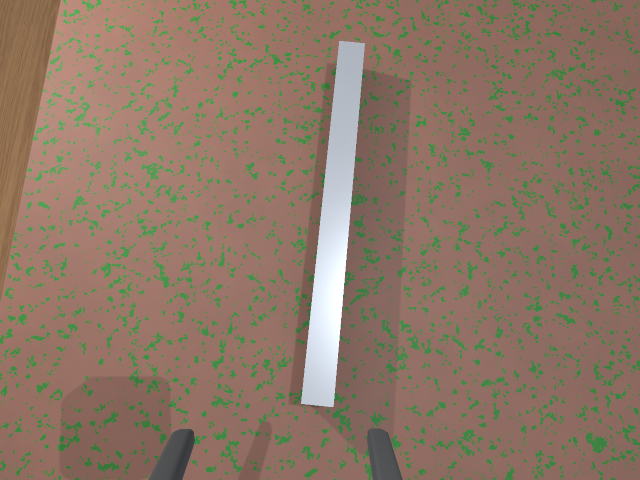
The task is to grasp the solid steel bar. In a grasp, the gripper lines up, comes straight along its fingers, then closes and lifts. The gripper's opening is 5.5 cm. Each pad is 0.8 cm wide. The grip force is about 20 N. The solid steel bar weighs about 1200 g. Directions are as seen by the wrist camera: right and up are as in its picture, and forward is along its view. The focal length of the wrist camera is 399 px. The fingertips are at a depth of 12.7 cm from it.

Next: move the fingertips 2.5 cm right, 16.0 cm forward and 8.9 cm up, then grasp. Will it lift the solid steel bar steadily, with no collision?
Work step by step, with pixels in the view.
Open fingertips: (299, 202) and (375, 203)
Their height above the table: 2.0 cm
Way in: clear.
The fingers overlap it by 1.4 cm from their tips.
Width at the pads: 2.0 cm
Once gripped, the pads press on it about 5° from head-on.
Weight: about 1200 g
Center of mass: (335, 209)
The pads can hold that.
Answer: Yes.

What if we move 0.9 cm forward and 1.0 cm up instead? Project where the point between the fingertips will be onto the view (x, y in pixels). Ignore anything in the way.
(283, 393)

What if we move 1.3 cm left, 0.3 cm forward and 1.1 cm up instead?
(241, 396)

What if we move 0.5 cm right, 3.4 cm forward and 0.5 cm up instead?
(302, 381)

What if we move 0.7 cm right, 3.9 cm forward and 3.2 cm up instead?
(306, 312)
